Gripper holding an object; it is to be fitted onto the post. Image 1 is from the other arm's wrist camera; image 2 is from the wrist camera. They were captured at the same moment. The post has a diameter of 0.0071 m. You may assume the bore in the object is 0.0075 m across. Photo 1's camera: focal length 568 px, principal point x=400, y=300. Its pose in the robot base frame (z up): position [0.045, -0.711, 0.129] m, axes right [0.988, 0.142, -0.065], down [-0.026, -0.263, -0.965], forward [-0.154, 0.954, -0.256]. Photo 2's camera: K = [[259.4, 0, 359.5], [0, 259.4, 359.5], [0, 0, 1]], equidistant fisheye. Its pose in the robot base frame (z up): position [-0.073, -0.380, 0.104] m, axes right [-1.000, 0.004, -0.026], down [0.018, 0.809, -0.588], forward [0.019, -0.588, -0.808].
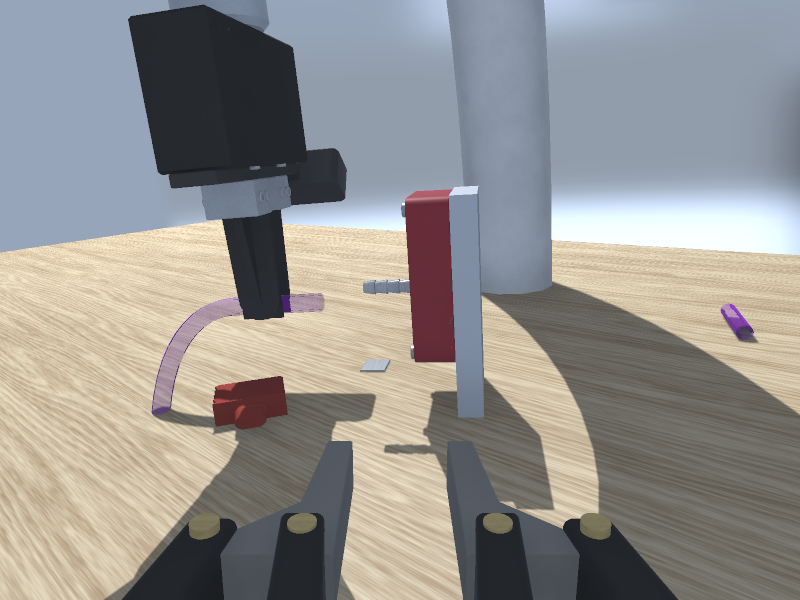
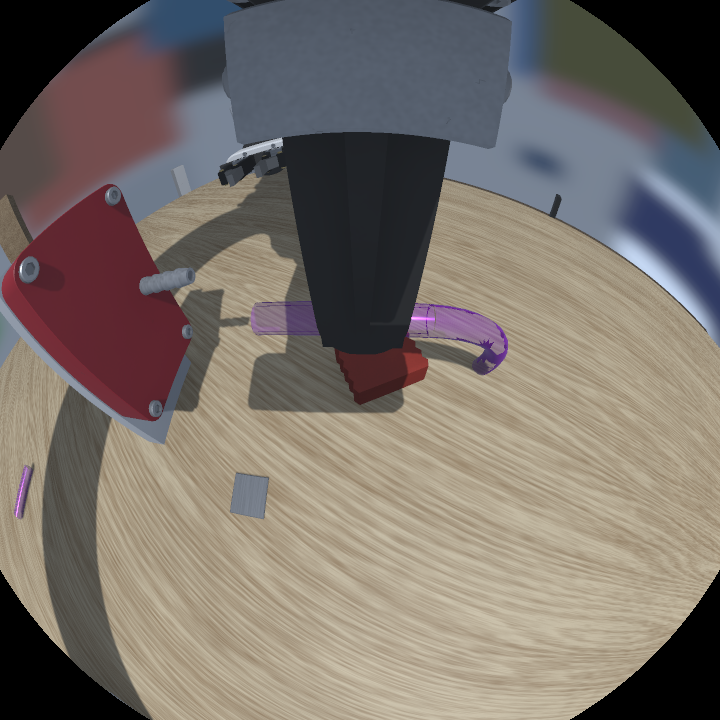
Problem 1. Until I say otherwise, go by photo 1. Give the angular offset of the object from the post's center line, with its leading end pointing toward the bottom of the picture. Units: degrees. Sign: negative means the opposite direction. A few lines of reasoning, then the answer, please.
Leading end at x=321, y=302
50 mm back along its center line: x=233, y=306
If it were straight, that would be at x=232, y=304
The difference has a component of 2.2 px toward the bottom of the picture
At about 1.85 px/mm, that's 2.2 / 1.85 = 1.2 mm
Its tail end leans asin(1.2 / 50) = 1° that way, so its leading end points toward the top of the picture
Answer: -1

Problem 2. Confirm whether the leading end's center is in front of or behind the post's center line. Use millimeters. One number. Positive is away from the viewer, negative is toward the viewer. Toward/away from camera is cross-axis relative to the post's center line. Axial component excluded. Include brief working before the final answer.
Photo 1: leading end at x=321, y=302, post at x=364, y=287
Photo 2: leading end at x=256, y=318, post at x=190, y=275
Let g be the gap along the axis, d the offset away from photo 1's camera, and s the offset downward in photo 1
s ≈ 6.9 mm
In photo 1 it looks 22.4 mm out along the axis: 0.98 g - 0.22 d = 22.4
In photo 2 it looks 15.8 mm across the axis (down is positive): 0.71 d + 0.7 s = 15.8
Solving: g = 26.3 mm, d = 15.5 mm
Answer: 15.5

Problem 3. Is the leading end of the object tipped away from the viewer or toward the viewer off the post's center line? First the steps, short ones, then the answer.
Leading end at x=321, y=302
50 mm back along its center line: x=233, y=306
If it were straight, that would be at x=232, y=304
The difference has a component of 1.3 px away from the viewer
At about 0.82 px/mm, that's 1.3 / 0.82 = 1.6 mm
Its tail end leans asin(1.6 / 50) = 2° that way, so its leading end points toward the viewer
Answer: toward
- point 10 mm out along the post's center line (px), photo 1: x=344, y=287
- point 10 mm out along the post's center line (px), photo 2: x=214, y=271
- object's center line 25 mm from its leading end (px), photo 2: x=340, y=318
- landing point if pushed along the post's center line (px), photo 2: x=188, y=324
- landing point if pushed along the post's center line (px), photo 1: x=370, y=300
